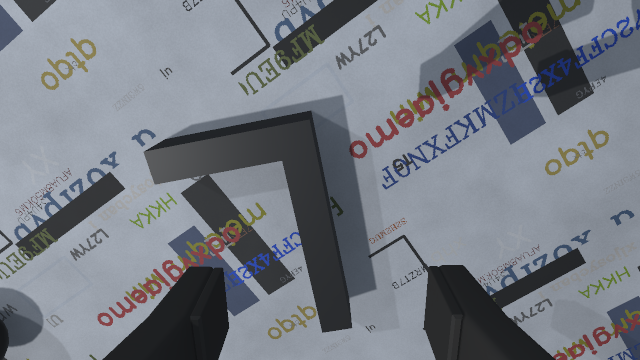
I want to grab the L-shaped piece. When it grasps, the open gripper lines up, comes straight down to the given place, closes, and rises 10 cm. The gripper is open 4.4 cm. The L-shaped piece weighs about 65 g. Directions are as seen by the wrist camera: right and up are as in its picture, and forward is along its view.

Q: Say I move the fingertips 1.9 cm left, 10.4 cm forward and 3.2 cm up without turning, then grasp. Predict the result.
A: A finger hits the L-shaped piece on the way in.

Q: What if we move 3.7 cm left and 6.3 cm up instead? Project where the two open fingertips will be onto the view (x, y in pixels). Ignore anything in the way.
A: [58, 12] and [256, 9]

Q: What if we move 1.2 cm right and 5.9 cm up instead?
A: [283, 31] and [482, 28]

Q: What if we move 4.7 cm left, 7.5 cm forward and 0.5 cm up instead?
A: [155, 231] and [263, 230]

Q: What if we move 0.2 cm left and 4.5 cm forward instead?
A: [252, 257] and [383, 257]

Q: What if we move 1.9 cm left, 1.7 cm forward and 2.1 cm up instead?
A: [168, 200] and [335, 199]

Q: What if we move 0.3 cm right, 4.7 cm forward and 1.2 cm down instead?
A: [266, 291] and [396, 290]
